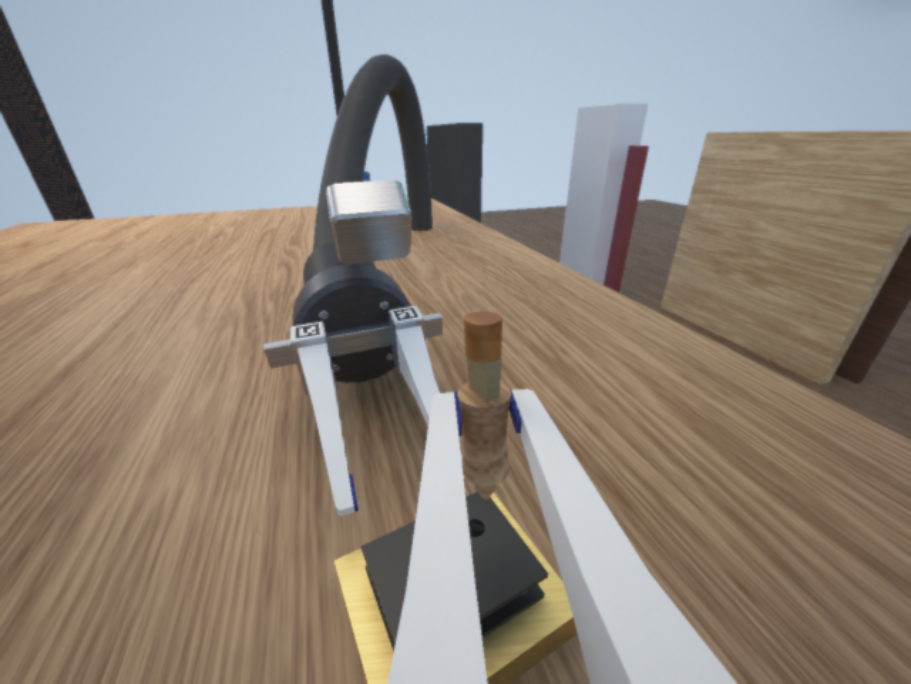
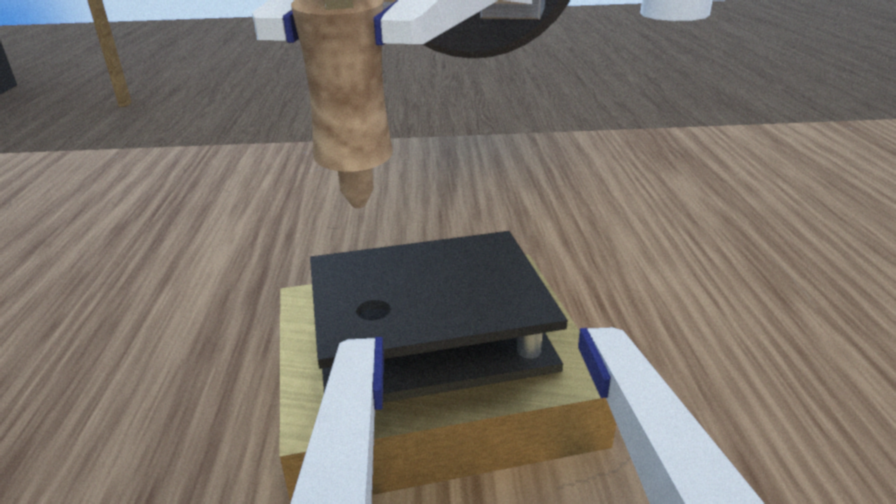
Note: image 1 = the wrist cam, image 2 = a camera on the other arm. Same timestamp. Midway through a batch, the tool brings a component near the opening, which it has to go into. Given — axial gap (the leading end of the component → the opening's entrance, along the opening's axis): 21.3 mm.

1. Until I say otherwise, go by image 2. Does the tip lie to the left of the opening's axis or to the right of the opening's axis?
Left
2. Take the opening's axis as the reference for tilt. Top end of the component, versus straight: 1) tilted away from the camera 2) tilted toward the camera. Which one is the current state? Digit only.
2
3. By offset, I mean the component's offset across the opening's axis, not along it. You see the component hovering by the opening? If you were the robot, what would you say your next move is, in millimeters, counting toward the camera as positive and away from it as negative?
+5.2 mm
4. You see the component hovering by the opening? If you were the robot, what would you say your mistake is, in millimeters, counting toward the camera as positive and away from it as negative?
-5.2 mm
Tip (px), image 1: (485, 495)
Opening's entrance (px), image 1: (474, 527)
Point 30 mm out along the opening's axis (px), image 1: (476, 464)
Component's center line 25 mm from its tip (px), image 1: (484, 429)
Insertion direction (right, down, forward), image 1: [0.01, 0.88, 0.48]
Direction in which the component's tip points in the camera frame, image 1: [0.04, 0.91, 0.41]
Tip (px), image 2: (358, 204)
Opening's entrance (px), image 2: (373, 309)
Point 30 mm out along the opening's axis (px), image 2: (360, 173)
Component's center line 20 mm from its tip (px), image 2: (348, 105)
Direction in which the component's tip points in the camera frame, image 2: [0.02, 0.81, 0.59]
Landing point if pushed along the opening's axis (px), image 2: (368, 295)
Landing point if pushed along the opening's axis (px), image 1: (484, 539)
